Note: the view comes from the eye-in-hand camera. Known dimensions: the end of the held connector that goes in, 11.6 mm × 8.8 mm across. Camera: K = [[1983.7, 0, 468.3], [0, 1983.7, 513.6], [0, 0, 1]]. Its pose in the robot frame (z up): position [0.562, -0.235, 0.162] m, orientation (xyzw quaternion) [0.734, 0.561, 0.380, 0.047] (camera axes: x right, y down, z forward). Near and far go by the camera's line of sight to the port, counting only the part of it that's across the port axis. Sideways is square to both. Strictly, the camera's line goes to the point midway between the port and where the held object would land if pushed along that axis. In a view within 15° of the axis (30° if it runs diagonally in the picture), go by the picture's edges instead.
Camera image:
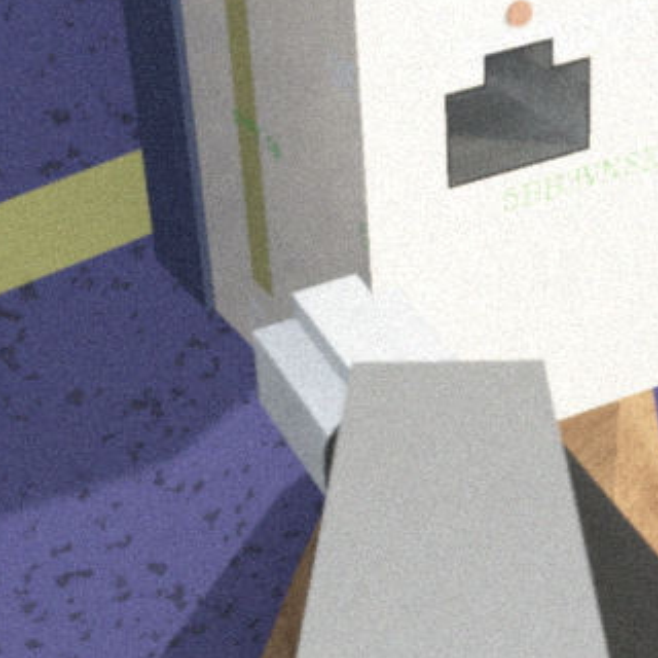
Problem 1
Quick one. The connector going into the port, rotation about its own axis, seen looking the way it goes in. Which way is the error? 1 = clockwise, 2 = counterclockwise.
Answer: 2
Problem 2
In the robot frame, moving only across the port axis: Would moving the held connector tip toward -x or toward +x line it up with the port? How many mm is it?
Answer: -x, 12 mm
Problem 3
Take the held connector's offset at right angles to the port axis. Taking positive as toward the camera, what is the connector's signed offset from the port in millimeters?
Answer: +2 mm
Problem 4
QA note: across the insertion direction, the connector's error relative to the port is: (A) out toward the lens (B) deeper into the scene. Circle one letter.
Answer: A
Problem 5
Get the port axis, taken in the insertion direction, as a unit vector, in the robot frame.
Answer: [0.00, 0.00, -1.00]
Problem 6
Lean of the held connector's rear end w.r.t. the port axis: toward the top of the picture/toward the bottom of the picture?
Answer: Down
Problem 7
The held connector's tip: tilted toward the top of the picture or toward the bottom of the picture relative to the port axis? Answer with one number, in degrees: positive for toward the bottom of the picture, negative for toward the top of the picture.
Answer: -7
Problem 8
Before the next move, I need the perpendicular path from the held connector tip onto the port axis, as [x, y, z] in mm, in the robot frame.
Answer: [-11.7, 18.2, 0.0]
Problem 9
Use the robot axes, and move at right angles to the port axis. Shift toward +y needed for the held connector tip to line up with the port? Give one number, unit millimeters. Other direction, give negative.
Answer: 18
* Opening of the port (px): (519, 122)
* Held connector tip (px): (327, 342)
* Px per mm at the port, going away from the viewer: 10.6
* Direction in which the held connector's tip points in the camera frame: [-0.46, -0.60, 0.65]
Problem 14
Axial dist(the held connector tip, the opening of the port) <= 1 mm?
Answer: Yes
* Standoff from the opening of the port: 1 mm
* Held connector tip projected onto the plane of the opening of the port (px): (322, 337)
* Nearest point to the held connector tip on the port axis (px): (525, 126)
